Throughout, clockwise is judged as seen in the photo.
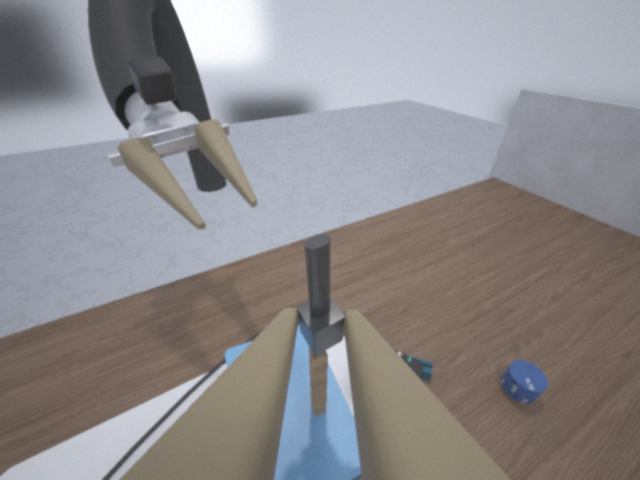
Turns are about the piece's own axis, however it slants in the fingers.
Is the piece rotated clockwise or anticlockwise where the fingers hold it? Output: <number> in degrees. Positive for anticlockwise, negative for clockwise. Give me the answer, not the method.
31
